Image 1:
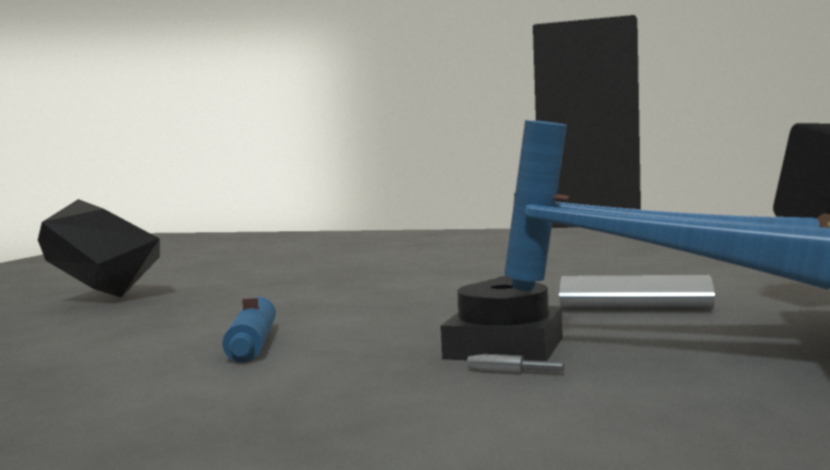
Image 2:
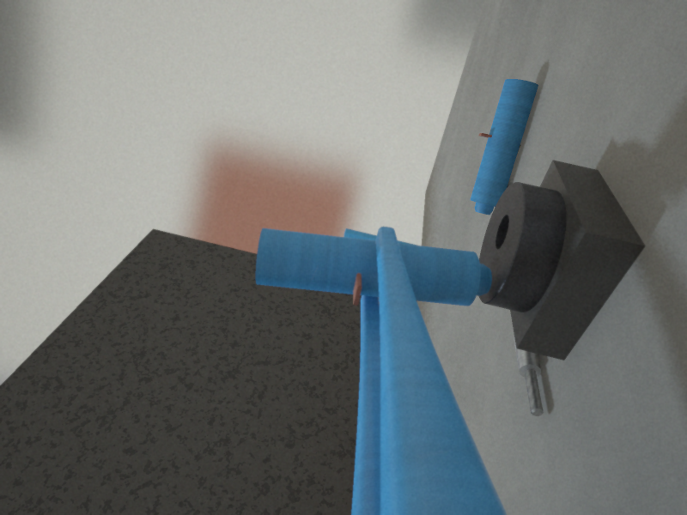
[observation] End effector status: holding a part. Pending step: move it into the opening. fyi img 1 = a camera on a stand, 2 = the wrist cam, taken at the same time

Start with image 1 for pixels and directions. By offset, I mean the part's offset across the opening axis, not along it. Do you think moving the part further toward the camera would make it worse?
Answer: Yes
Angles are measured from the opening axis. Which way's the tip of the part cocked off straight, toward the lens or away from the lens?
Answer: Away
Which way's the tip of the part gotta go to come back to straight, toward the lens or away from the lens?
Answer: Toward
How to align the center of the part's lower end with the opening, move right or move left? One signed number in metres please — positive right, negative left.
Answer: -0.0091
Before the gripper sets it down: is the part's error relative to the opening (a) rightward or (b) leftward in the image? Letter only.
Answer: a
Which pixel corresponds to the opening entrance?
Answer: (502, 286)
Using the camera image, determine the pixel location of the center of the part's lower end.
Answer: (522, 288)
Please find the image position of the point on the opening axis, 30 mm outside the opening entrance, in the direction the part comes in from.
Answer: (500, 224)
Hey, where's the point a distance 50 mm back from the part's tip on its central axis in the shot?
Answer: (537, 181)
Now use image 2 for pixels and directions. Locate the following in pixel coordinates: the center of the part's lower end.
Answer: (486, 280)
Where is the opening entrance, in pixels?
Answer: (502, 231)
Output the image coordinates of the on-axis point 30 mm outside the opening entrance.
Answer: (416, 212)
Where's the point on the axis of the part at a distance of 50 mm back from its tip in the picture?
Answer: (339, 264)
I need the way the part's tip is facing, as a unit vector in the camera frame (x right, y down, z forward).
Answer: [0.99, 0.11, 0.07]
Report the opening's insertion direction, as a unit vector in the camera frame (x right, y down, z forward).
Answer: [0.97, 0.23, -0.06]
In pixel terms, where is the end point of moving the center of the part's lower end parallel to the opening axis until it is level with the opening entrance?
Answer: (491, 281)
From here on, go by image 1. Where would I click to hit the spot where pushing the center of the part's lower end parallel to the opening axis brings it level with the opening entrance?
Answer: (522, 292)
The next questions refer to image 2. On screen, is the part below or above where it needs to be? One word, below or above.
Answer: below
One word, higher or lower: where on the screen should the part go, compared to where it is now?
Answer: higher
